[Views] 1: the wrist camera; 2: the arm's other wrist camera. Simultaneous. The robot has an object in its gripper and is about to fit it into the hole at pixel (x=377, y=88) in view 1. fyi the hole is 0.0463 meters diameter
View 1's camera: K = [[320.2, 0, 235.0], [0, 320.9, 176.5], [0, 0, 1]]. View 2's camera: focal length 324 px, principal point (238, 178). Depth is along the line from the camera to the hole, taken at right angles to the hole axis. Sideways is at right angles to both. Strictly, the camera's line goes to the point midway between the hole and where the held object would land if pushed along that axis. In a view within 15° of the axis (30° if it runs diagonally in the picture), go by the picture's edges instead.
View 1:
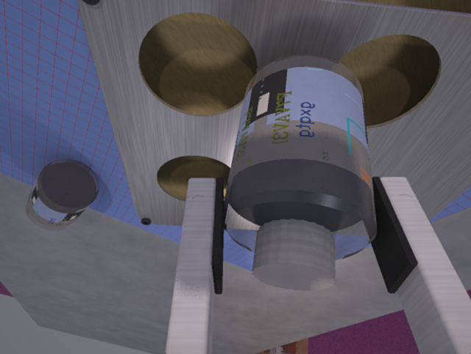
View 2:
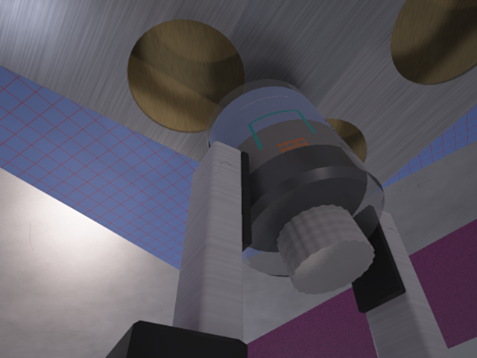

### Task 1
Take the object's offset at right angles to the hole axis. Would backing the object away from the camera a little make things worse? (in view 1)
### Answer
No

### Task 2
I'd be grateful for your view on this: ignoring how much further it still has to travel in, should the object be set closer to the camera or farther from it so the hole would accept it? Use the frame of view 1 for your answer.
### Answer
farther

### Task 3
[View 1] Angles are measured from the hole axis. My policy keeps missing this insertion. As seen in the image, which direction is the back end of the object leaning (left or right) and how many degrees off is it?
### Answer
Left, 9 degrees

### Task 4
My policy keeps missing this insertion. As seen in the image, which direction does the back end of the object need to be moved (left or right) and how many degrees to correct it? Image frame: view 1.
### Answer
Right, 9 degrees

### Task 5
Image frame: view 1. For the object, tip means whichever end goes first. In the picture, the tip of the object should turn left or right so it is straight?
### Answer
left

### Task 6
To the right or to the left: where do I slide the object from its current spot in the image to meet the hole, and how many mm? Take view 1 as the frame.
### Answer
To the right, 29 mm
